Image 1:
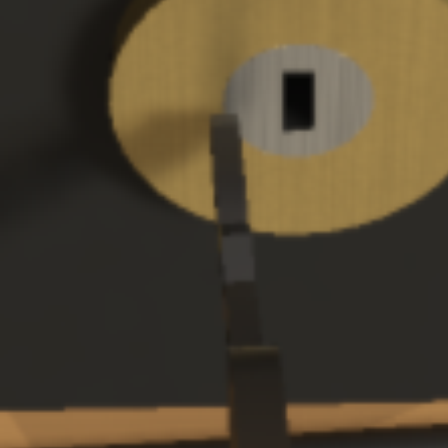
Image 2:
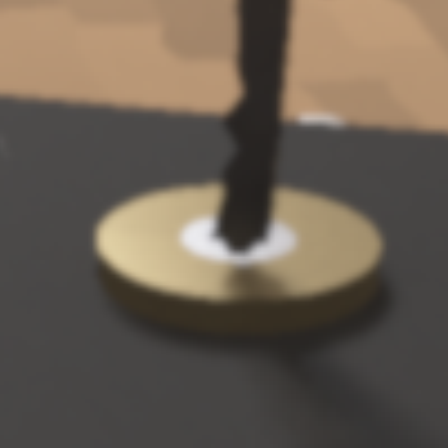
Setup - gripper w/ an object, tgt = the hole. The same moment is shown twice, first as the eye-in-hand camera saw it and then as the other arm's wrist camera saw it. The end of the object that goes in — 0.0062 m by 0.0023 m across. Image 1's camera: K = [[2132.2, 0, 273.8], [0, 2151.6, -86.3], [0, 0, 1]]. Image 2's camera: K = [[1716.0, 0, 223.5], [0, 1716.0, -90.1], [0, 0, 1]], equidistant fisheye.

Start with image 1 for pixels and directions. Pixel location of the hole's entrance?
(298, 101)

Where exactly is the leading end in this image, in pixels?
(223, 122)

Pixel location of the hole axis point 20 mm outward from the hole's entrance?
(308, 288)

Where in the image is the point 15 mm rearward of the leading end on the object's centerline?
(237, 267)

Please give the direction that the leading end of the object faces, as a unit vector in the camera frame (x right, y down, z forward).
[-0.09, -0.65, 0.76]

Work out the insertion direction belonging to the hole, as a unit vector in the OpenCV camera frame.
[-0.03, -0.61, 0.79]

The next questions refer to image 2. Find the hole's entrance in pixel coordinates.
(239, 238)

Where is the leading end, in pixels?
(239, 251)

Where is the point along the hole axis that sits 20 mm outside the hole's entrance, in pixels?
(244, 61)

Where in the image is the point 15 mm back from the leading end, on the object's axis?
(251, 114)

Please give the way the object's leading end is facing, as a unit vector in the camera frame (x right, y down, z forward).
[-0.08, 0.98, 0.16]

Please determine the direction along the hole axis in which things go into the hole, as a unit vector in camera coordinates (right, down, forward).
[-0.03, 0.98, 0.22]

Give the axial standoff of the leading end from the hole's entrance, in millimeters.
1.2 mm

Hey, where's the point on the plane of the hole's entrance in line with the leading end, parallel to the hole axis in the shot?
(239, 261)

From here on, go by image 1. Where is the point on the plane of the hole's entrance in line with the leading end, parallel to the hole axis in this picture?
(223, 112)

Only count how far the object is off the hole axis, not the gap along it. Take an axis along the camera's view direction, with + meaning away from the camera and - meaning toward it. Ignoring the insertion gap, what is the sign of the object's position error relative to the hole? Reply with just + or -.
+

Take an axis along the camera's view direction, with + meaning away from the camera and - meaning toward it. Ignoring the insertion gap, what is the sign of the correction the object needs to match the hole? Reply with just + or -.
-

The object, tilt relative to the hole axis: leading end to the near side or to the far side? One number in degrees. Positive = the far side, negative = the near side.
-2.6

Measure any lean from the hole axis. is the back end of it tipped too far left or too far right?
right

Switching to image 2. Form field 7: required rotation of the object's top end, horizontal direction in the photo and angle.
Left, 3.1°

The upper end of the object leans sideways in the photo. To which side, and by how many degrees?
Right, 3.1°
